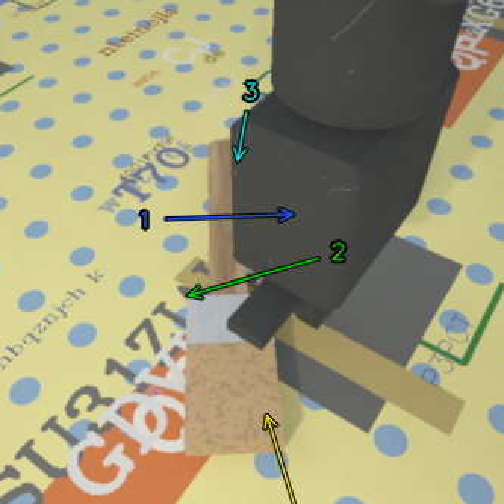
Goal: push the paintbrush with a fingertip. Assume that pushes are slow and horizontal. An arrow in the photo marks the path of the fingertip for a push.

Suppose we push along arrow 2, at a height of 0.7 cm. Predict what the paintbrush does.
It slides, and turns counterclockwise by about 20° (seen from above).
